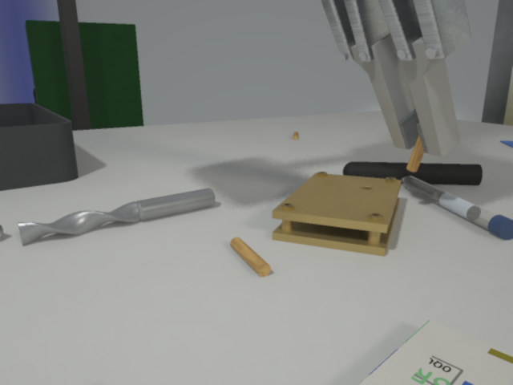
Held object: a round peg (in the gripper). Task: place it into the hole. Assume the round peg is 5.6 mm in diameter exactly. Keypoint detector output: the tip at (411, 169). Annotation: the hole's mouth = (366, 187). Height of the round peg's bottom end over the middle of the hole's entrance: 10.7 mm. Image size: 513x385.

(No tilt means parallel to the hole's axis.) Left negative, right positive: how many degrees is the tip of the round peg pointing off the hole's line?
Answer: -12°
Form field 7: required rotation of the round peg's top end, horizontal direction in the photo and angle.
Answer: Left, 12°
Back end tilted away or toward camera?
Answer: toward
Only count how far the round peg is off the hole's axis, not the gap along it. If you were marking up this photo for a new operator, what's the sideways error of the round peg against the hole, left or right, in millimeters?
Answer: Right, 22.5 mm
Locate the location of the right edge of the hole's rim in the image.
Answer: (372, 188)
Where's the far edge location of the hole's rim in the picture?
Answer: (366, 186)
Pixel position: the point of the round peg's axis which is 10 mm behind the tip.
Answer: (418, 152)
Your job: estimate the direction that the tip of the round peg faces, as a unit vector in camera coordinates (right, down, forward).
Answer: [-0.12, 0.81, 0.57]
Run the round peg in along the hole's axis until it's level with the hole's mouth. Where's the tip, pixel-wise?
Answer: (409, 188)
